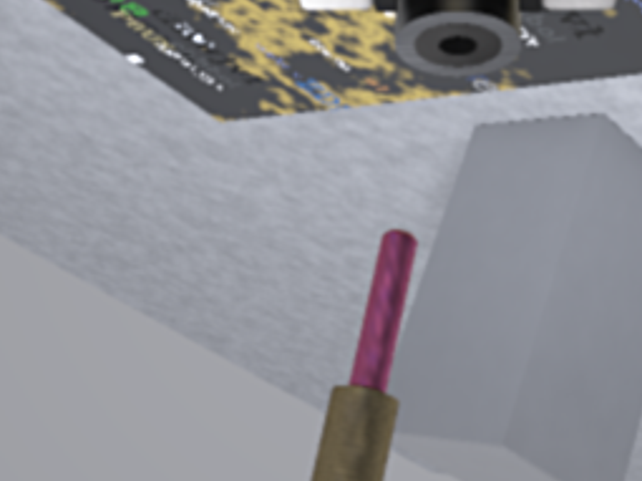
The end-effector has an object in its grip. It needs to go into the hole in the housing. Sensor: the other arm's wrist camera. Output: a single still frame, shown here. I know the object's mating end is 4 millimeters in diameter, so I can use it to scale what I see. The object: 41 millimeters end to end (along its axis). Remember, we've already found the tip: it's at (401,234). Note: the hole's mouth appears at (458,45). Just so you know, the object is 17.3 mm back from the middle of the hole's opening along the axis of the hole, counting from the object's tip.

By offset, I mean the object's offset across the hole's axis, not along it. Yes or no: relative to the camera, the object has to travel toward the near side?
Yes
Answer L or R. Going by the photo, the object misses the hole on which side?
L
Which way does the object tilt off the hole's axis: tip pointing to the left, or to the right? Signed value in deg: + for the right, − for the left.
11
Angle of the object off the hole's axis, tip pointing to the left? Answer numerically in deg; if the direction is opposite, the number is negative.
-11
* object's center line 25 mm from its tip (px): (351,463)
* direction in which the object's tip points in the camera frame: [0.19, -0.90, 0.40]
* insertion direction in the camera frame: [0.00, -0.90, 0.44]
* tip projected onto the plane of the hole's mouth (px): (404,93)
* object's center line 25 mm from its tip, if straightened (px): (396,465)
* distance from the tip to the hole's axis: 12.5 mm
